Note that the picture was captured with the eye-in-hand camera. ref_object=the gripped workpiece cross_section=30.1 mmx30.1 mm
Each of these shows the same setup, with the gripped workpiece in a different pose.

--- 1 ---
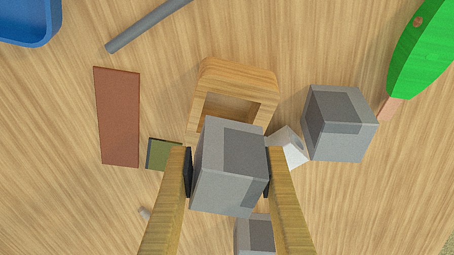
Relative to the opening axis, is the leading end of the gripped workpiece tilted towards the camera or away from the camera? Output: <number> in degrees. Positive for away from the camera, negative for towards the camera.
0
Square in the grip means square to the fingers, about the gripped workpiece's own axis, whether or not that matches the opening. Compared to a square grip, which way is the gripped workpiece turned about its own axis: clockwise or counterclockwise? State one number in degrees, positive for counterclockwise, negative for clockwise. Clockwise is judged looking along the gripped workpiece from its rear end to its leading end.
-15
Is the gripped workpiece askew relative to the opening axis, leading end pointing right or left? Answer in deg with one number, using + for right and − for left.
0
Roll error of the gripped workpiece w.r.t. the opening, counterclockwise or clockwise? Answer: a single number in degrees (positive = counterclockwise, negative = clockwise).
0
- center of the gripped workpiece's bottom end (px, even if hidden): [226, 140]
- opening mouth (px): [227, 118]

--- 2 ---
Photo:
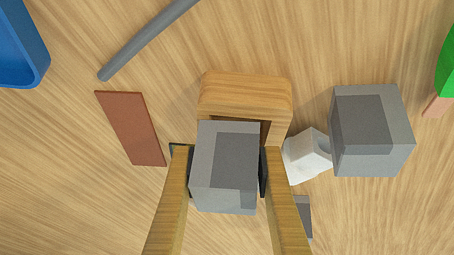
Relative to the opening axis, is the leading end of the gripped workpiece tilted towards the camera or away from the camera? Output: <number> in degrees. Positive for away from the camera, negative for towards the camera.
-1
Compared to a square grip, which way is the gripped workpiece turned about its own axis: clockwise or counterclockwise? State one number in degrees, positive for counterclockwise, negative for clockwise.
4
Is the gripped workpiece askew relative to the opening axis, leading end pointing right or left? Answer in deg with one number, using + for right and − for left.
1
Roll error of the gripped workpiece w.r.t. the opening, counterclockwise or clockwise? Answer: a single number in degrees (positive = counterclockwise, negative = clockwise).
7
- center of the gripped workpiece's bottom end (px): [231, 136]
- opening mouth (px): [237, 135]

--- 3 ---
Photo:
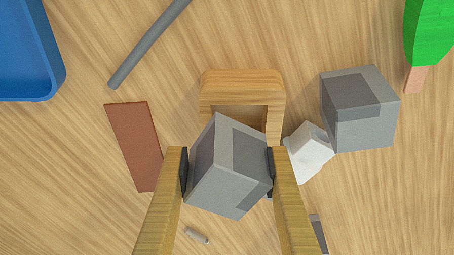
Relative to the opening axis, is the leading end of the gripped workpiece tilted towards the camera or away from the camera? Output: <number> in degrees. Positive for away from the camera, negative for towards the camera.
0
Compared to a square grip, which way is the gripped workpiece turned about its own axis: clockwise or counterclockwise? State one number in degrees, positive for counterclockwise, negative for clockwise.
-30
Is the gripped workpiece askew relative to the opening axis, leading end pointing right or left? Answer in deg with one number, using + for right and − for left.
0
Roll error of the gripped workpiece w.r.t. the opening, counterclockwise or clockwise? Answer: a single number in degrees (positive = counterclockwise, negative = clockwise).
-30
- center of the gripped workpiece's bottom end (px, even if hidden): [226, 140]
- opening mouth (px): [238, 127]
